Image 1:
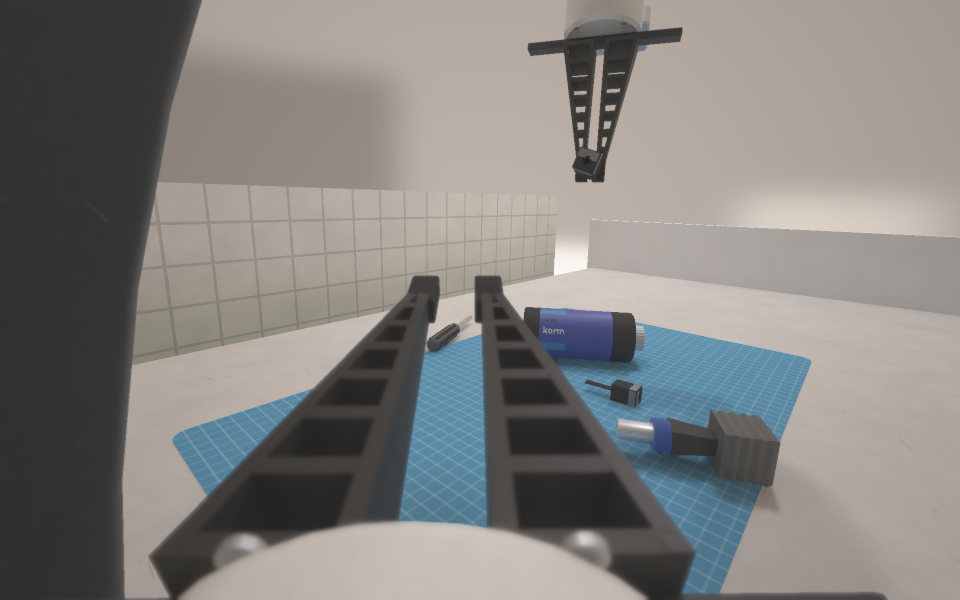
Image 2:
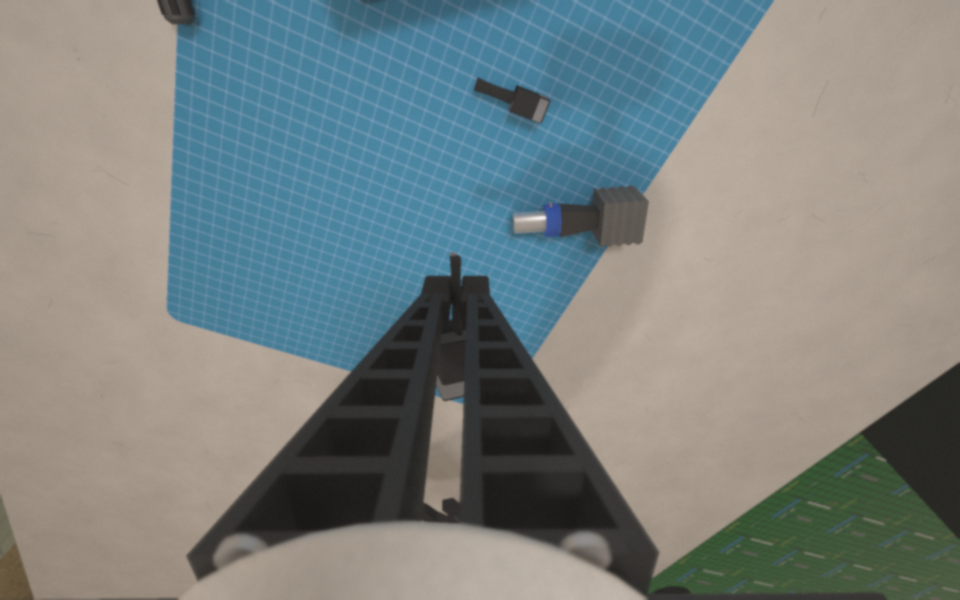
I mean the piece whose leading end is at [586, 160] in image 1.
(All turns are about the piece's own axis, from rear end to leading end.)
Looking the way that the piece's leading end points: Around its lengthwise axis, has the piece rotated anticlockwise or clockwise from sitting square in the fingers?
Anticlockwise
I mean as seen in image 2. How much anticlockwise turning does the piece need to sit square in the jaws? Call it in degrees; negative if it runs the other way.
-19.1
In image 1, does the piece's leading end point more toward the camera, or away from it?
Toward
